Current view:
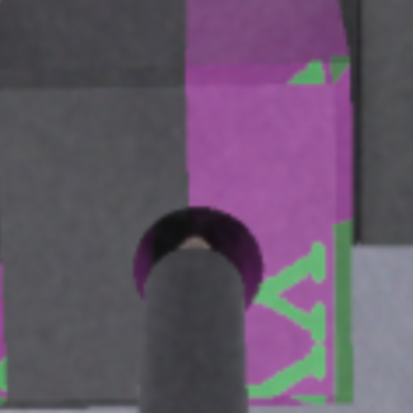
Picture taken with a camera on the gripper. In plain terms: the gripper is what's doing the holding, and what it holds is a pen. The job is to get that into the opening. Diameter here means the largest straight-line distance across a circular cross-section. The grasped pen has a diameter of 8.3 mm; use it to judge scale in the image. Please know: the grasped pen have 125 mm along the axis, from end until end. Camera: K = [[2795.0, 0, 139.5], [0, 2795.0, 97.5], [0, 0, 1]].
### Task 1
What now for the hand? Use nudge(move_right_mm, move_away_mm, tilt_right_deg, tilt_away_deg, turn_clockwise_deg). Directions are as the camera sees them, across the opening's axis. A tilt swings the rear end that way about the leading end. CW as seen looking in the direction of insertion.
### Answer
nudge(0.3, 6.4, 0, 0, 0)
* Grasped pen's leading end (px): (195, 238)
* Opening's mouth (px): (198, 268)
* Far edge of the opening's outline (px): (197, 330)
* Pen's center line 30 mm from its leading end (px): (193, 358)
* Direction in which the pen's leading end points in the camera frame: [0.02, -0.26, 0.96]
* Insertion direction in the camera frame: [0.02, -0.26, 0.96]
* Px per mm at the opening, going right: 10.8
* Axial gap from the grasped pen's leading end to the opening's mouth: 10.5 mm
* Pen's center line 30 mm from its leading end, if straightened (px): (193, 358)
